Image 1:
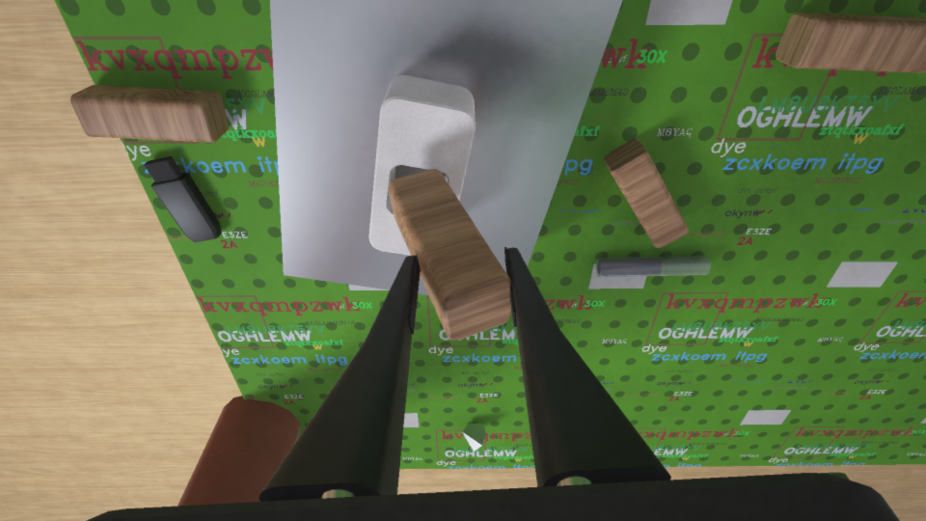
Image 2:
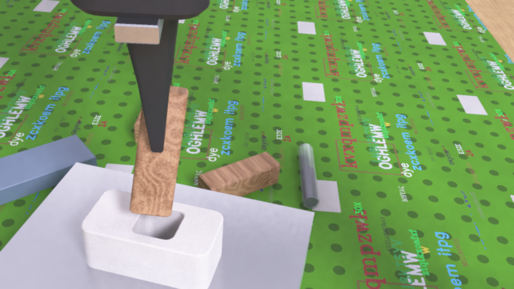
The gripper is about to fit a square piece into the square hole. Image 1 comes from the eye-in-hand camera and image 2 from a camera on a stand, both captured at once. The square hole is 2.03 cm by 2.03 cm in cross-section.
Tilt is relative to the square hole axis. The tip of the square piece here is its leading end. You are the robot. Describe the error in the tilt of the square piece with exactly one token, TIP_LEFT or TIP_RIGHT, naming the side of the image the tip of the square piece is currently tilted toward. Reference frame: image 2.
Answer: TIP_LEFT
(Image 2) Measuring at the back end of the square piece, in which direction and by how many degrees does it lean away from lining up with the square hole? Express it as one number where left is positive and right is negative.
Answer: -9°
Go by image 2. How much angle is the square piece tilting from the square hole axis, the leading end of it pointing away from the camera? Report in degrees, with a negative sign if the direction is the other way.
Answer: -19
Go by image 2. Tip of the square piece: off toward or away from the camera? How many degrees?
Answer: Toward, 19°
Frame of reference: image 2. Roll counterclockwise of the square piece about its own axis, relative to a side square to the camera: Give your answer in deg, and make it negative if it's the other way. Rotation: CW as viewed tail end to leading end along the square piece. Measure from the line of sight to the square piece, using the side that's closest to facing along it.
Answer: -2
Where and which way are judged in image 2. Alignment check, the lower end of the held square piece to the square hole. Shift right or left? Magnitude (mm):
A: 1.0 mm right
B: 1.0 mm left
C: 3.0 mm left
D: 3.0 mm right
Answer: D
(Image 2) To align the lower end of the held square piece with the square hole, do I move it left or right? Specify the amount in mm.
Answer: 3.0 mm right
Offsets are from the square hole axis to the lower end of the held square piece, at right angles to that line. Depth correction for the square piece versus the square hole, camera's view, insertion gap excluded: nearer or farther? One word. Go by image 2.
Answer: nearer
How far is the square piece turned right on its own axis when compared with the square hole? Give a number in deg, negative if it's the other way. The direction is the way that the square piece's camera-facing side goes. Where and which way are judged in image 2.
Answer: +16
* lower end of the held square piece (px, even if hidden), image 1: [417, 195]
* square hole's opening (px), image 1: [417, 193]
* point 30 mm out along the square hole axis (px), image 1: [410, 240]
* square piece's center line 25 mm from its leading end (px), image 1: [440, 238]
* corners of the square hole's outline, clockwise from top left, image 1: [392, 164], [449, 174], [439, 221], [387, 212]
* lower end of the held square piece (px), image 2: [151, 208]
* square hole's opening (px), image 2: [158, 221]
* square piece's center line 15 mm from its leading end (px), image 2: [155, 178]
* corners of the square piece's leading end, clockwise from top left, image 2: [134, 199], [171, 203], [169, 217], [130, 213]
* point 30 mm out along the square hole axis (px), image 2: [156, 171]
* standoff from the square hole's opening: 7.3 mm
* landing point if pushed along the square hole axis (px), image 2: [151, 219]
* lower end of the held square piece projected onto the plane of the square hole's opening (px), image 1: [418, 185]
